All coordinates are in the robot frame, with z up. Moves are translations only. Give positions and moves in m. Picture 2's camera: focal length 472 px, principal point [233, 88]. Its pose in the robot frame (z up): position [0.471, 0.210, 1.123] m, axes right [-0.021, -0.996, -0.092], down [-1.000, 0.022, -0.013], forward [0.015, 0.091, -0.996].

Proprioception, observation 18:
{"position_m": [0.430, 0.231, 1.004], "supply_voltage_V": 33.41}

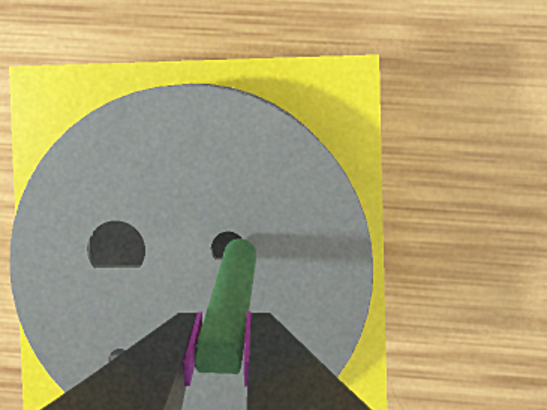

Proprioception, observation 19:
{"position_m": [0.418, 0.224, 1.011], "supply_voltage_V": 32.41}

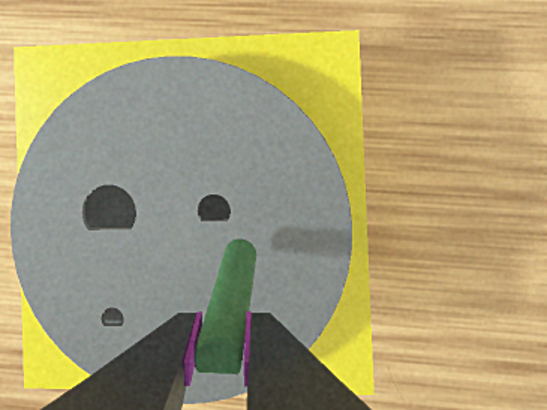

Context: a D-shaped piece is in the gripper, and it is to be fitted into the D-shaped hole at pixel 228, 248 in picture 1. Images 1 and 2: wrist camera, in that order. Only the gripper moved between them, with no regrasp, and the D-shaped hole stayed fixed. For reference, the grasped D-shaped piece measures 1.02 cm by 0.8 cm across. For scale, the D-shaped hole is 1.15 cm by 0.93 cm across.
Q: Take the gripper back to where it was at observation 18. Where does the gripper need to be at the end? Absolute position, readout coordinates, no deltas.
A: [0.430, 0.231, 1.004]

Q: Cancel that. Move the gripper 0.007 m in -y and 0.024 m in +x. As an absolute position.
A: [0.442, 0.217, 1.011]
